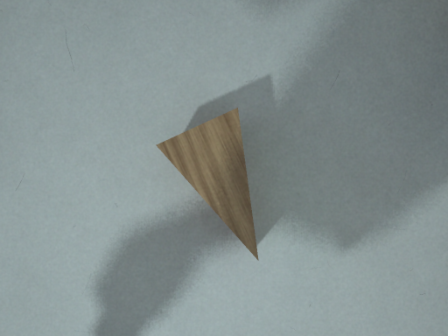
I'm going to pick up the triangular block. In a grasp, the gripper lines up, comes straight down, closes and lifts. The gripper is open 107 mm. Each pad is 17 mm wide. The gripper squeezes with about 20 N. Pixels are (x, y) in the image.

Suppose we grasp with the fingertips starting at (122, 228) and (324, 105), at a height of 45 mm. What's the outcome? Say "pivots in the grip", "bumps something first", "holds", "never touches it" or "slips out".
never touches it
